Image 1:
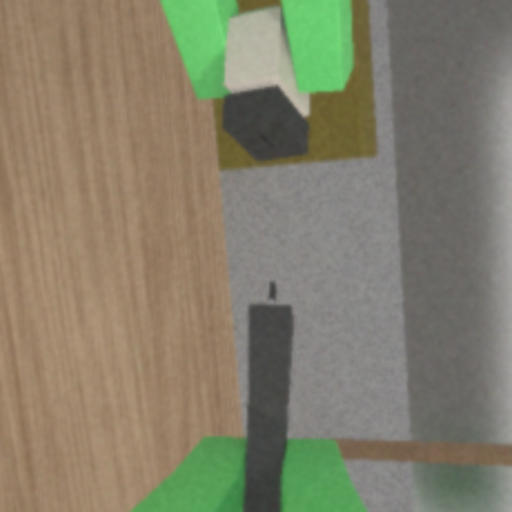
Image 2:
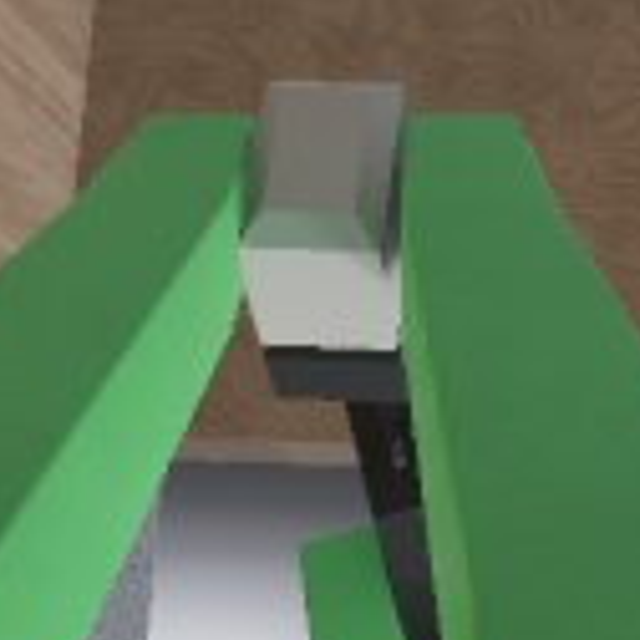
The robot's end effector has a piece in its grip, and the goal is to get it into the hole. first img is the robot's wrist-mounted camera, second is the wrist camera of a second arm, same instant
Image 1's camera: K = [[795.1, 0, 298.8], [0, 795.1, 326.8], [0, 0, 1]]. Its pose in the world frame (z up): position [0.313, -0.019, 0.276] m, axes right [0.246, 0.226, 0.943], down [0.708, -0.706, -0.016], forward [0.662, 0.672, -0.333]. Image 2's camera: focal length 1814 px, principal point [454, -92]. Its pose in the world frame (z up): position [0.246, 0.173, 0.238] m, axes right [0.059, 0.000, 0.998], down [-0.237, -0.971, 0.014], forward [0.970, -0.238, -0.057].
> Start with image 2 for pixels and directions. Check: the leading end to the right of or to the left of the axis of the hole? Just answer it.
right
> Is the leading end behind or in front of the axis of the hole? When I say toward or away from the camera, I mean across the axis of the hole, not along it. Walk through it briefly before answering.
Image 2: leading end at [389, 416], hole at [352, 317]
Image 1: leading end at [273, 285], hole at [266, 141]
Let g be the gap along the axis, d the offset away from image 2's camera, and s the offset to the right in image 2
s ≈ 1.5 mm
In image 2 it looks 9.9 mm out along the axis: 0.53 g - 0.85 d + 0.01 s = 9.9
In image 1 it looks 25.8 mm out along the axis: 0.9 g + 0.43 d - 0.06 s = 25.8
Solving: g = 26.4 mm, d = 4.9 mm
Answer: behind
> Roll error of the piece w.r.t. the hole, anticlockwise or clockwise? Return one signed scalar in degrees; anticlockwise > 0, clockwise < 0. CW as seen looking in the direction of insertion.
-20
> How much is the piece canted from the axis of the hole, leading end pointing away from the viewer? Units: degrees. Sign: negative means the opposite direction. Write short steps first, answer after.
Leading end at [389, 416]
50 mm back along its center line: [429, 626]
If it were straight, that would be at [429, 626]
The difference has a component of 0.0 px toward the viewer
At about 8.5 px/mm, that's 0.0 / 8.5 = 0.0 mm
Its back end leans asin(0.0 / 50) = 0° that way
Answer: 0
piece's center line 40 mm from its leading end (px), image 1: [265, 507]
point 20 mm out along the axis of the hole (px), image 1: [262, 243]
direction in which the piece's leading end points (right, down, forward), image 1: [0.03, -0.97, 0.22]
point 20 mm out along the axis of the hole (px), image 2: [376, 432]
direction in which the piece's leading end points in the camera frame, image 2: [-0.07, -0.69, -0.72]
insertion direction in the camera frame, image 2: [-0.07, -0.69, -0.72]
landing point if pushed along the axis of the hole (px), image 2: [361, 266]
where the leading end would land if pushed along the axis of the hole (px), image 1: [277, 152]
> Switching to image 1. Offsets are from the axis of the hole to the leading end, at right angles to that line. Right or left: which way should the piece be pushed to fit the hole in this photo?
It should be pushed to the left.
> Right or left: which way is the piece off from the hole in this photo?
It's off to the right.
